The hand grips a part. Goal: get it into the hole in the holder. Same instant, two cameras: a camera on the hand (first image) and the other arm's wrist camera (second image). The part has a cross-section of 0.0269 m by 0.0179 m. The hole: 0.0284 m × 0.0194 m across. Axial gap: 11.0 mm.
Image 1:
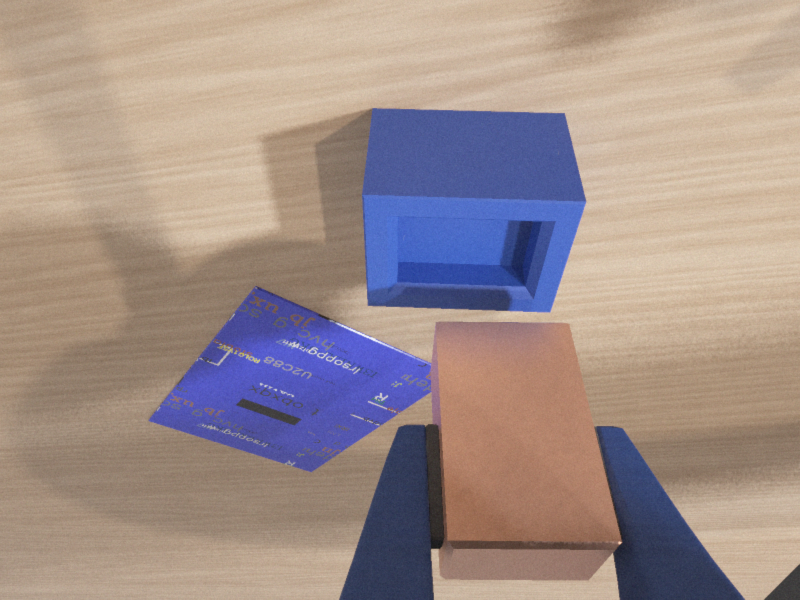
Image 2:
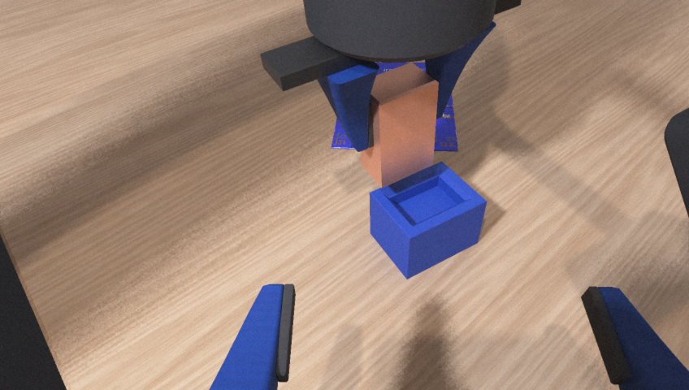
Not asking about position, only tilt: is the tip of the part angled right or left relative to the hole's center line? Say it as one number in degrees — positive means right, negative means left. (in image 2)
2
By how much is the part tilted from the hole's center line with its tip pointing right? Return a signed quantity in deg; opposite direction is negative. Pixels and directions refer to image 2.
2
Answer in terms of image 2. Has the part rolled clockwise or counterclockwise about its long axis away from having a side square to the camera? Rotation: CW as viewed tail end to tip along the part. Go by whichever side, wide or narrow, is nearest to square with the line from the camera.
Counterclockwise
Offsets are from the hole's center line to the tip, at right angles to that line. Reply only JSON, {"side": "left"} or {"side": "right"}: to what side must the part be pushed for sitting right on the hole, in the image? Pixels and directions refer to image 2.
{"side": "right"}
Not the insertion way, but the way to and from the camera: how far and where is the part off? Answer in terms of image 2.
6.9 mm too far from the camera
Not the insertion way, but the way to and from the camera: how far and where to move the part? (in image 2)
6.9 mm closer to the camera
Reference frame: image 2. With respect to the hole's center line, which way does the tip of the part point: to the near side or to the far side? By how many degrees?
Far side, 2°
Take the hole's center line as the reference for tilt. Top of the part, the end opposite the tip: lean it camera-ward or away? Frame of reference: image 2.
Away
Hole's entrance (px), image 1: x=465, y=260
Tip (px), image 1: x=495, y=345
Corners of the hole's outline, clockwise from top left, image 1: x=397, y=223, x=543, y=228, x=526, y=293, x=396, y=288
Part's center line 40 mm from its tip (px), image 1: x=521, y=534
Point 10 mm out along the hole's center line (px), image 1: x=467, y=297
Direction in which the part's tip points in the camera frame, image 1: [0.00, -0.76, 0.65]
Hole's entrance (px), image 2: x=427, y=196
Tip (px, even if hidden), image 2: x=396, y=166
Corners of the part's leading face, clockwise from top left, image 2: x=364, y=166, x=409, y=146, x=429, y=166, x=382, y=187
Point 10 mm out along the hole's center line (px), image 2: x=428, y=180
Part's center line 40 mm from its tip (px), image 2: x=396, y=92
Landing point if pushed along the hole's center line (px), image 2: x=396, y=183
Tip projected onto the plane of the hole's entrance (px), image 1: x=492, y=305
